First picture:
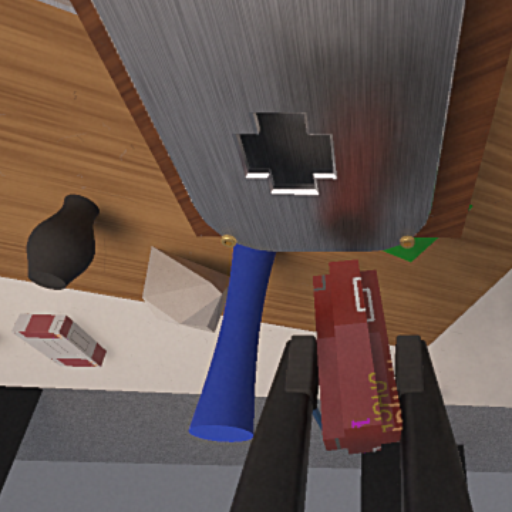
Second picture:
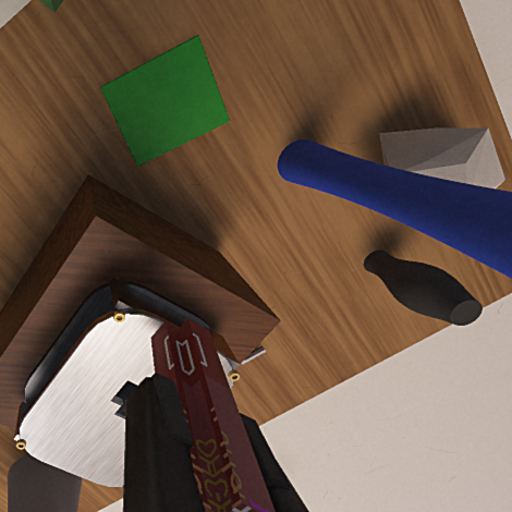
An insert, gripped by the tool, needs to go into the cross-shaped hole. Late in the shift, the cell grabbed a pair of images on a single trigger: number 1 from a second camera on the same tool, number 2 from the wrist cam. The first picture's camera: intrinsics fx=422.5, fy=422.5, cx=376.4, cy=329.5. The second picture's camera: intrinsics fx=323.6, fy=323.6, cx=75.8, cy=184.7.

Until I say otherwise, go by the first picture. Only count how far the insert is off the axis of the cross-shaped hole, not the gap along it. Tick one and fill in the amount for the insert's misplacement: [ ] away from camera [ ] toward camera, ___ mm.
Away from camera, 32.9 mm
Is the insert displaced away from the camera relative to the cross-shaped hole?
Yes
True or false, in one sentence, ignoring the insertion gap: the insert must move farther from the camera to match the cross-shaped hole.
False, it must not move farther from the camera.
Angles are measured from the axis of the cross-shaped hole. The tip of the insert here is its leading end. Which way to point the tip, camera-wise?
Toward the camera.
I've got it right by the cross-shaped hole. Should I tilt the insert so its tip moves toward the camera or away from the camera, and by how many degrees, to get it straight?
Tip toward the camera, 5°
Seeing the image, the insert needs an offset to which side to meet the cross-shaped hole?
The left
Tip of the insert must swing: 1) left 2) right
2
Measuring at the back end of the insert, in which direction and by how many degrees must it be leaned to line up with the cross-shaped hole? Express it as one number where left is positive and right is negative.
+7°
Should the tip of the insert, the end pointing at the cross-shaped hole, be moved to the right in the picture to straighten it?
Yes
